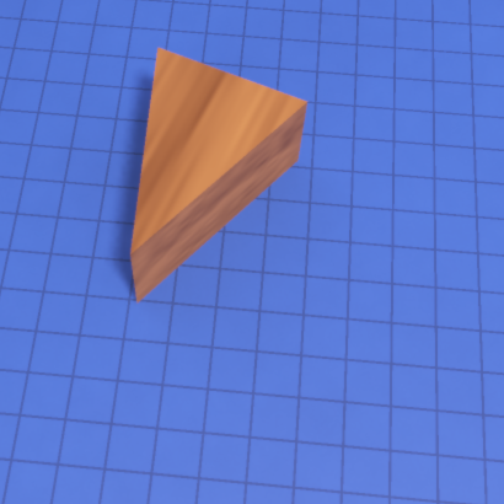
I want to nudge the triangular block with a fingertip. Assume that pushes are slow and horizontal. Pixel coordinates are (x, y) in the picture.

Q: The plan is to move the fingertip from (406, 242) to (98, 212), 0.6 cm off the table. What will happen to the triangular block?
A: It slides, and turns clockwise by about 40° (seen from above).
